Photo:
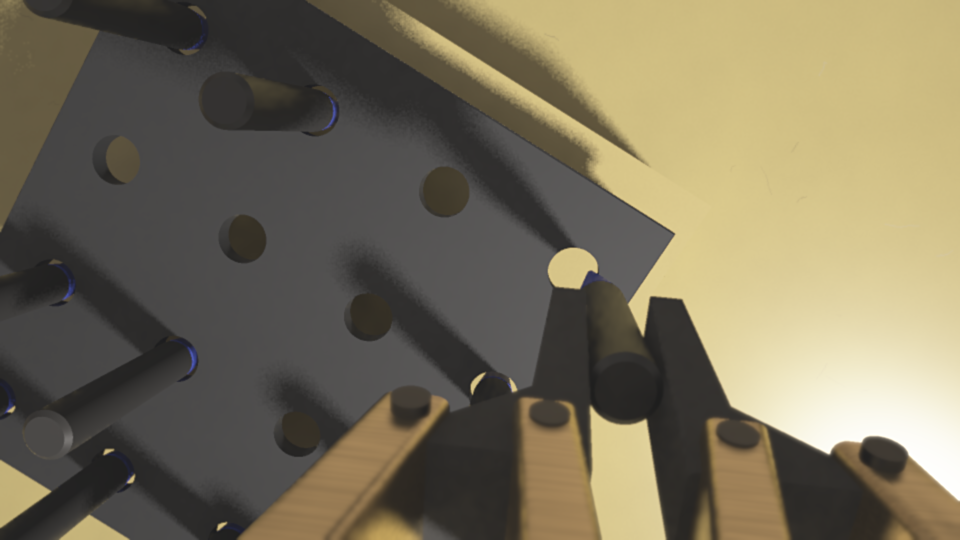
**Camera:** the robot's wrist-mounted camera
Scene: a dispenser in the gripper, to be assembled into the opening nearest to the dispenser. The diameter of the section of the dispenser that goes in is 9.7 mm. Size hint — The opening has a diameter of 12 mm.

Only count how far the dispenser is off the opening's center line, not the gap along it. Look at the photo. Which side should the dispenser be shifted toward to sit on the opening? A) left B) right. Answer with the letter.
A
